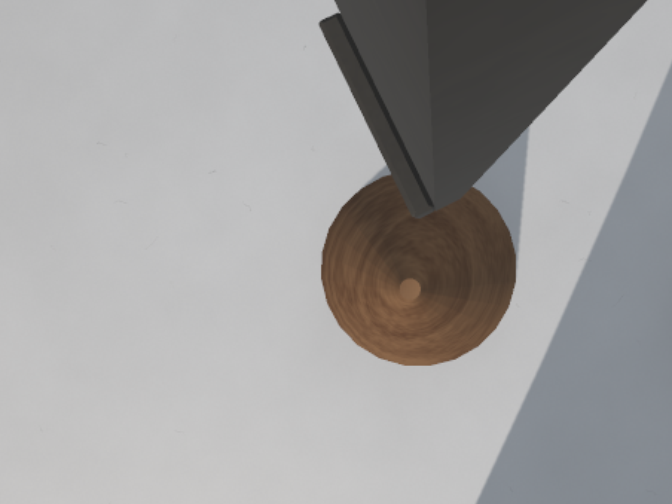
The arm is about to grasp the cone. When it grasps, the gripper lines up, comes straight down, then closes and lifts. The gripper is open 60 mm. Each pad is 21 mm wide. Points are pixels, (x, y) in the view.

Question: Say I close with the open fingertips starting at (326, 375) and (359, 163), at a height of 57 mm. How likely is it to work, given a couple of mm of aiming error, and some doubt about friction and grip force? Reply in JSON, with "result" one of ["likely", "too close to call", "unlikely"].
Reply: {"result": "unlikely"}
